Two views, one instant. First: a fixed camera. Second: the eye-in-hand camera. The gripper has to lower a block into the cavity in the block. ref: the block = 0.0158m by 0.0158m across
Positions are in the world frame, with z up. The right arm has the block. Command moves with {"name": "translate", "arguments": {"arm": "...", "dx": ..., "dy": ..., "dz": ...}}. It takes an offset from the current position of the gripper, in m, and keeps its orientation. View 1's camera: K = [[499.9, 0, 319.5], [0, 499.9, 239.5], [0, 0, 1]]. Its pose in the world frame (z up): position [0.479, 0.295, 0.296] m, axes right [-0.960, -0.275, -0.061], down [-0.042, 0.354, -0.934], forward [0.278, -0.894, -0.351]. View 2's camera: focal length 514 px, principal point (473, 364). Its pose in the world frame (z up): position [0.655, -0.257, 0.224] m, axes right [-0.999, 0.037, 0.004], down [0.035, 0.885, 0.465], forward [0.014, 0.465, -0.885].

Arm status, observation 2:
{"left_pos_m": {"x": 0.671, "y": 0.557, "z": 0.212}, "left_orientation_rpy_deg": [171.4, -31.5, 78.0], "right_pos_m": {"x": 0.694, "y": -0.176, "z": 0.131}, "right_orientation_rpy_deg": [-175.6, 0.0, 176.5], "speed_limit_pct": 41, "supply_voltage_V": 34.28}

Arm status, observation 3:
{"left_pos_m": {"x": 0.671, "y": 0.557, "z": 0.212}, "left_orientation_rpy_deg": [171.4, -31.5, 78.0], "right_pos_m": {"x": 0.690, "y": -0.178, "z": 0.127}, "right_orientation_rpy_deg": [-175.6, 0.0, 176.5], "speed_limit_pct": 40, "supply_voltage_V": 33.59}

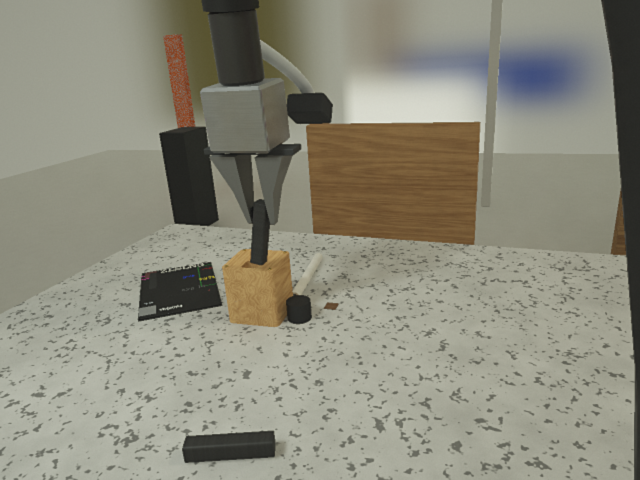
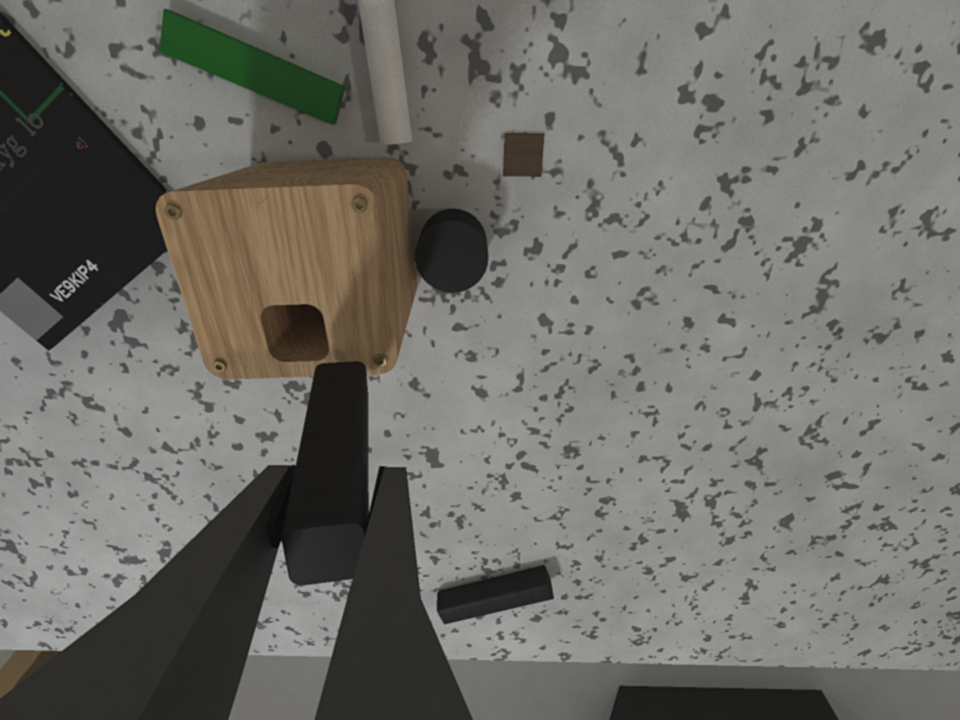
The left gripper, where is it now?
{"x": 0.671, "y": 0.557, "z": 0.212}
